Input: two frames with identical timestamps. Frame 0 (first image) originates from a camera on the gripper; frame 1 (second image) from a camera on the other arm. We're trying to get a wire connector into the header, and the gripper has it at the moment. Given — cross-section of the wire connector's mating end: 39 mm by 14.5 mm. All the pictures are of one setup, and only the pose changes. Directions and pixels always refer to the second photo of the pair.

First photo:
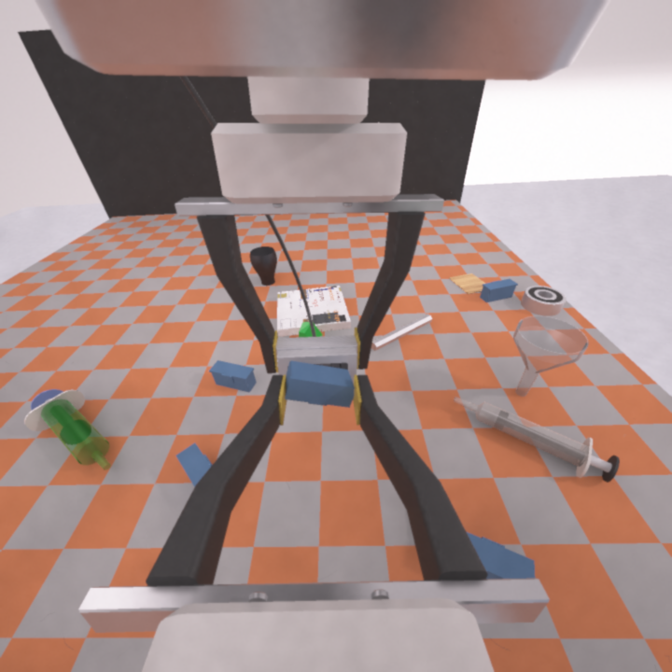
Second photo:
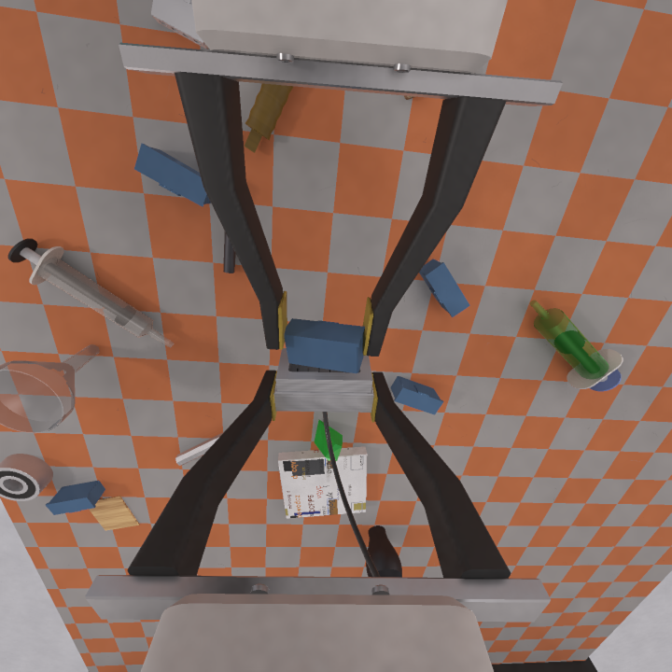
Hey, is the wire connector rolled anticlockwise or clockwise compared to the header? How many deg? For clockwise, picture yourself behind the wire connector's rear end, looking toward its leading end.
17.1° clockwise

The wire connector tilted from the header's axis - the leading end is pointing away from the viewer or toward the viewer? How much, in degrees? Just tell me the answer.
0.1° away
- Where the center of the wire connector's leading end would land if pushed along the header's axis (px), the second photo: [325, 365]

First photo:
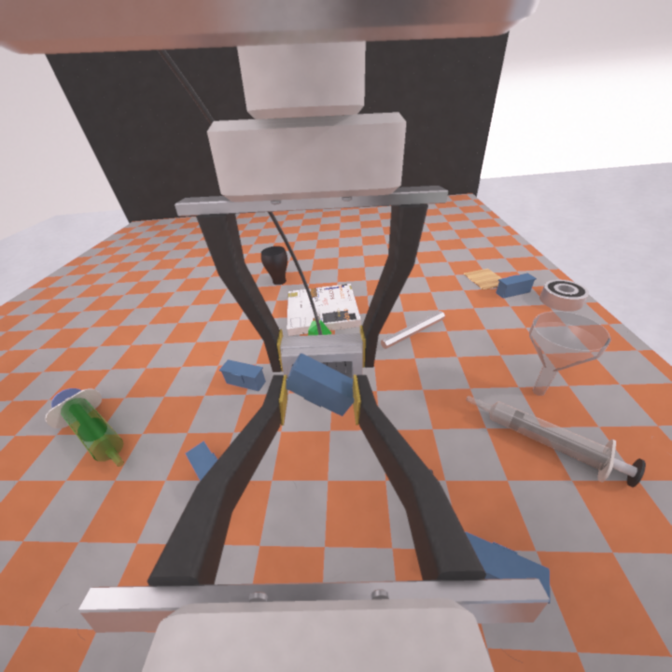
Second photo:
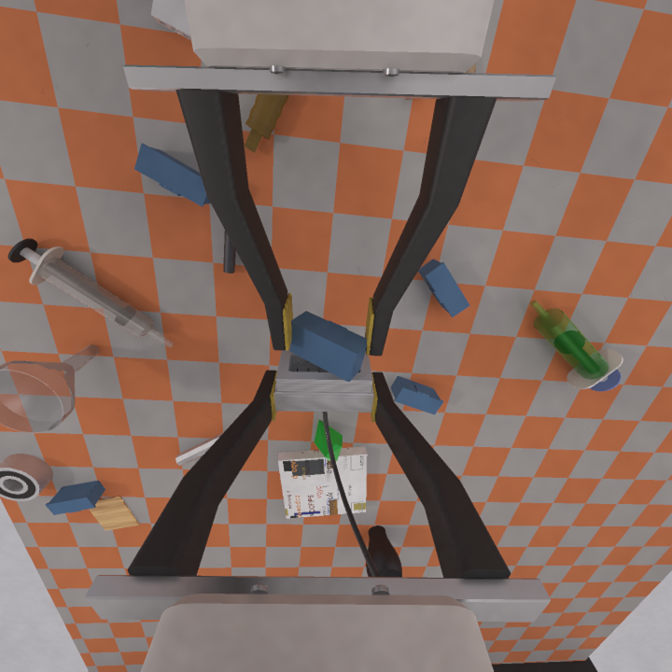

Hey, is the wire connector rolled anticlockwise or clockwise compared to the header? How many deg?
31.5° clockwise

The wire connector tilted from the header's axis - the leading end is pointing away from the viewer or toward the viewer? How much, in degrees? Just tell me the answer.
0.3° toward
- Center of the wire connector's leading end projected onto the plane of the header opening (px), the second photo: [324, 363]
